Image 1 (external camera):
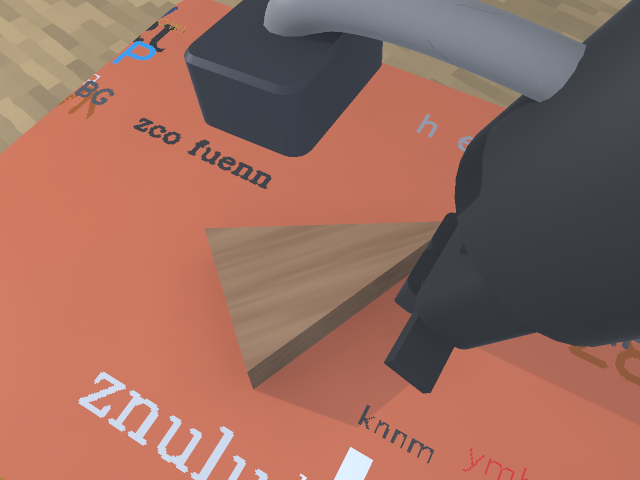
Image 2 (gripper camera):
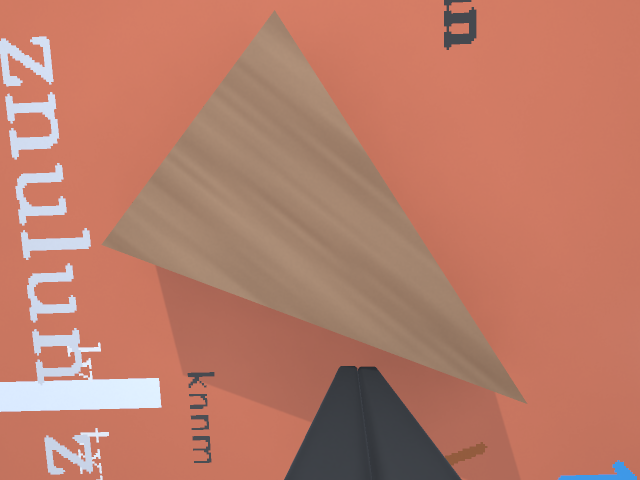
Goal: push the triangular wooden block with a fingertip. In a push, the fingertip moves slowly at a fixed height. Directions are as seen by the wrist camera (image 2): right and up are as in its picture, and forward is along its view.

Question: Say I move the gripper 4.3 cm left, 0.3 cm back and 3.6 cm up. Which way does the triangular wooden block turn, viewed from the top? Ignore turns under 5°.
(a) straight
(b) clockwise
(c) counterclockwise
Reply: b
